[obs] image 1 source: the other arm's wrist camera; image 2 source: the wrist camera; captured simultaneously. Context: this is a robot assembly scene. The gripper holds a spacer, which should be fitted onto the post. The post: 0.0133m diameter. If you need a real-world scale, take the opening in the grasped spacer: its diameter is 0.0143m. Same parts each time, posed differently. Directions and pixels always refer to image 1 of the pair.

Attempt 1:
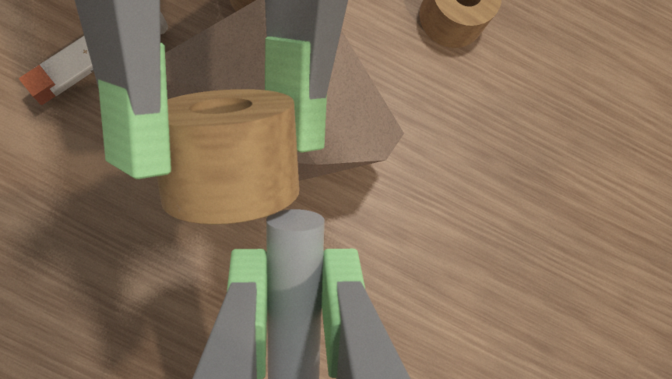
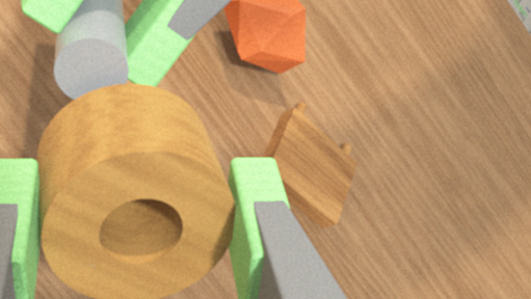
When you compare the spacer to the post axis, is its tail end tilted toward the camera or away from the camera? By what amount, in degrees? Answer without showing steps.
3° toward

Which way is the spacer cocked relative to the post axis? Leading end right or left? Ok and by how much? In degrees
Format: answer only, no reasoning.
4° right

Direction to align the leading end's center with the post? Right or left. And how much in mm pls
14.9 mm right

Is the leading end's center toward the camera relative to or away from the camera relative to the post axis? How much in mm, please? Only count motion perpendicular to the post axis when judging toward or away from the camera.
11.2 mm away
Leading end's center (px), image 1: (231, 195)
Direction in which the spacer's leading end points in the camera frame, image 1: [0.04, 0.90, 0.43]
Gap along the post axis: 2.0 mm

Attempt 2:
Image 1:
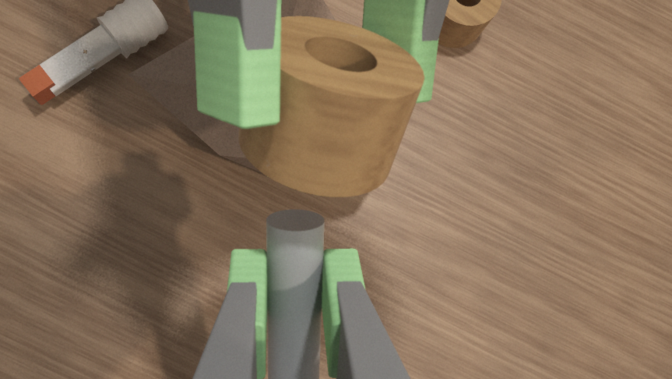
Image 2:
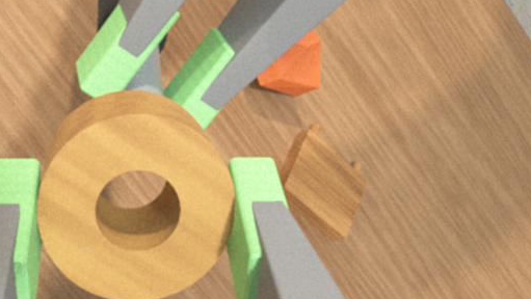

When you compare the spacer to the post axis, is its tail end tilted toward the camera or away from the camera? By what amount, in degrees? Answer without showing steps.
18° toward

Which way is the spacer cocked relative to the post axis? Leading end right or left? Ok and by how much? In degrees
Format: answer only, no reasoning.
12° left

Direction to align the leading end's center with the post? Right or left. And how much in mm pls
4.1 mm left

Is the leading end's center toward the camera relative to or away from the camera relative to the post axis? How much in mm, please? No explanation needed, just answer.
2.0 mm toward
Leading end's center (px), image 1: (315, 149)
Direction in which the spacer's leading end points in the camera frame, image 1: [-0.23, 0.74, 0.63]
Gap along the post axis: 17.1 mm
